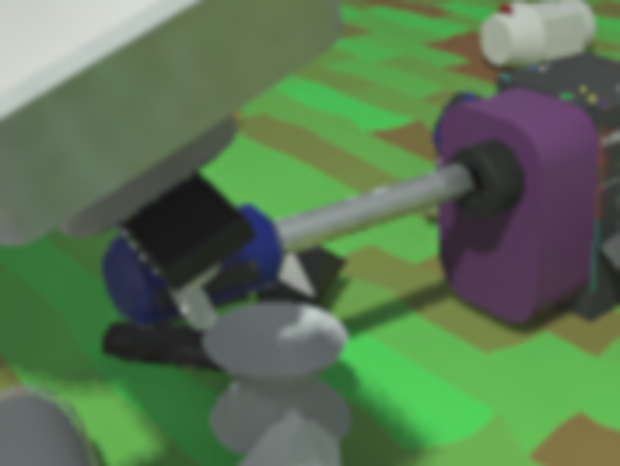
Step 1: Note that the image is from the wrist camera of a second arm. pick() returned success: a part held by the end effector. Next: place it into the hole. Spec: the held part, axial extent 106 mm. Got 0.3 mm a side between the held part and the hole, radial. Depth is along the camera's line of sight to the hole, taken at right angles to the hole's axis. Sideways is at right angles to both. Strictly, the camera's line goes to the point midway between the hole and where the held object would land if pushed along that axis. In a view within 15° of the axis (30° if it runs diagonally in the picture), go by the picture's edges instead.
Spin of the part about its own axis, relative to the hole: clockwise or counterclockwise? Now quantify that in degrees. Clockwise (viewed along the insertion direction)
Can't tell exactly from this view: probably between 36 deg clockwise and 3 deg counterclockwise. A closer look or another angle would help.
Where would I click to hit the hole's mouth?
(470, 184)
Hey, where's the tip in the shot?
(462, 179)
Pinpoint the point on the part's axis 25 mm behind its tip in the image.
(393, 202)
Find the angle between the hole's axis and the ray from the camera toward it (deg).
50
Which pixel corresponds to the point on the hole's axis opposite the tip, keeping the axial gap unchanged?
(470, 184)
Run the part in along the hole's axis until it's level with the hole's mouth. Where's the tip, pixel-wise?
(462, 178)
